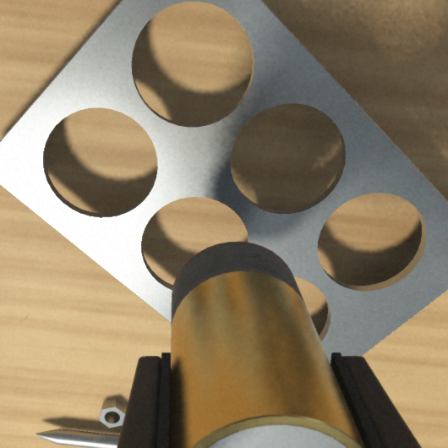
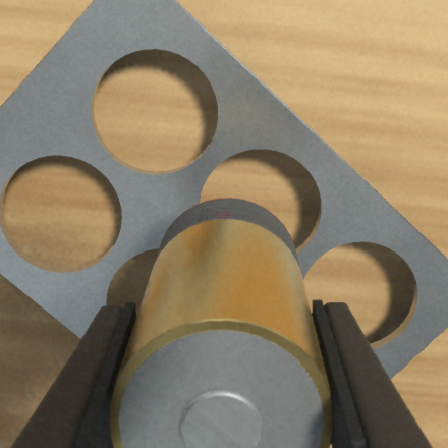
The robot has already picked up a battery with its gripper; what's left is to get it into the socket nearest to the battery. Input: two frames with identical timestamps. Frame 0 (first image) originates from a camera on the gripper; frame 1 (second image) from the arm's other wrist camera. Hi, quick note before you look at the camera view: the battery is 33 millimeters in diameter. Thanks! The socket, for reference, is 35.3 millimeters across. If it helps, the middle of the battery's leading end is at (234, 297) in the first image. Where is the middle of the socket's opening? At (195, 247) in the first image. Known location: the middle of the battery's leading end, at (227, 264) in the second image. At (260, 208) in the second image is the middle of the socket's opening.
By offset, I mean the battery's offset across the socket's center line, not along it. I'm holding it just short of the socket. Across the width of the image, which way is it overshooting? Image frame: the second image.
To the left.
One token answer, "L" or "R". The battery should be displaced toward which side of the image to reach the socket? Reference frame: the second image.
R
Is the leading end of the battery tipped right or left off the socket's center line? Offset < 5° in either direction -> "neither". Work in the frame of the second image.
neither
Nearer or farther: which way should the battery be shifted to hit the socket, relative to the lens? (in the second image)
Nearer
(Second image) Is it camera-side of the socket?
No.
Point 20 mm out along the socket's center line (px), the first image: (197, 277)
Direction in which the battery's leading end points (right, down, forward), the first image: [-0.01, -0.36, 0.93]
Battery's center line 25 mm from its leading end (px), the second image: (225, 312)
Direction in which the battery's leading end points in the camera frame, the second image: [-0.01, -0.22, 0.98]
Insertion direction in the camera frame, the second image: [-0.02, -0.22, 0.98]
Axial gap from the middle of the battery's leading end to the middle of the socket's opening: 35.4 mm
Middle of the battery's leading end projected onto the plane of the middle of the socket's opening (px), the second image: (228, 217)
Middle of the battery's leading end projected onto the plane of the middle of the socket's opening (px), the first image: (223, 240)
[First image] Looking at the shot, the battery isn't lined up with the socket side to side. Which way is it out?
Right
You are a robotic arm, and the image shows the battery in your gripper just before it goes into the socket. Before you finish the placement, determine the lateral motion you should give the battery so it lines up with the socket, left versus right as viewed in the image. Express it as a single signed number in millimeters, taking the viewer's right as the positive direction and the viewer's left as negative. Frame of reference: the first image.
-9.4 mm
